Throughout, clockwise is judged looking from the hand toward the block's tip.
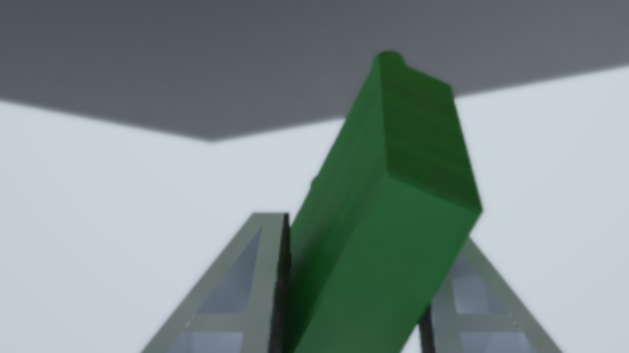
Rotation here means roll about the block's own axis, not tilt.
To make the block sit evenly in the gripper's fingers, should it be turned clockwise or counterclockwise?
counterclockwise
